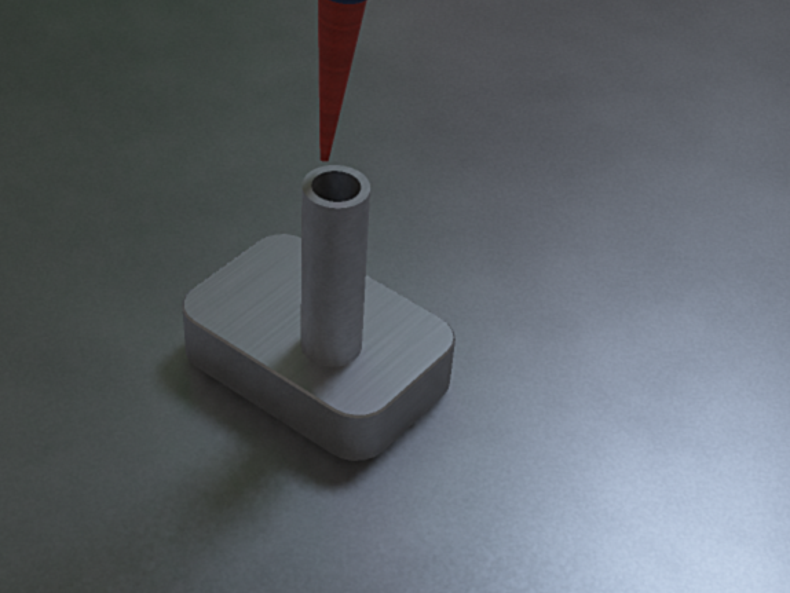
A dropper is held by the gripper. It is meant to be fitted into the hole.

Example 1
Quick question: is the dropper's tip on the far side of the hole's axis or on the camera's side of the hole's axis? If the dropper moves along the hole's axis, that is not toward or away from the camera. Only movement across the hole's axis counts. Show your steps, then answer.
Tip at [324, 159], hole at [336, 186]
Gap along the axis ≈ 2.6 mm
Pushed straight in, it lands at [324, 171]
Its miss has a component of 13.9 px away from the camera
Scale that way ≈ 3.83 px/mm
Offset = 13.9 / 3.83 = 3.6 mm
Answer: Far side

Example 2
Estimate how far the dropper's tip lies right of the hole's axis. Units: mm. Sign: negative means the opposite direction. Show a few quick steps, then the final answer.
Tip at [324, 159], hole at [336, 186]
Gap along the axis ≈ 2.6 mm
Pushed straight in, it lands at [324, 171]
Its miss has a component of 12.5 px left
Scale that way ≈ 6.14 px/mm
Offset = 12.5 / 6.14 = 2.0 mm
Answer: -2.0

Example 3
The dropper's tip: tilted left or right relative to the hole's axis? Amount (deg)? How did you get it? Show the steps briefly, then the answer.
Tip at [324, 159]
20 mm back along its center line: [336, 51]
If it were straight, that would be at [326, 52]
The difference has a component of 9.6 px right
At about 6.59 px/mm, that's 9.6 / 6.59 = 1.5 mm
Its back end leans asin(1.5 / 20) = 4° that way, so its tip points left
Answer: 4° left

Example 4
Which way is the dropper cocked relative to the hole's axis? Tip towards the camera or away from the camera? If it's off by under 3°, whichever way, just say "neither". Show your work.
Tip at [324, 159]
20 mm back along its center line: [336, 51]
If it were straight, that would be at [326, 52]
The difference has a component of 2.6 px away from the camera
At about 3.71 px/mm, that's 2.6 / 3.71 = 0.7 mm
Its back end leans asin(0.7 / 20) = 2° that way, so its tip points towards the camera
Answer: neither
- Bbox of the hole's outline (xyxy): [311, 170, 361, 202]
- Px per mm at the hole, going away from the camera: 3.9
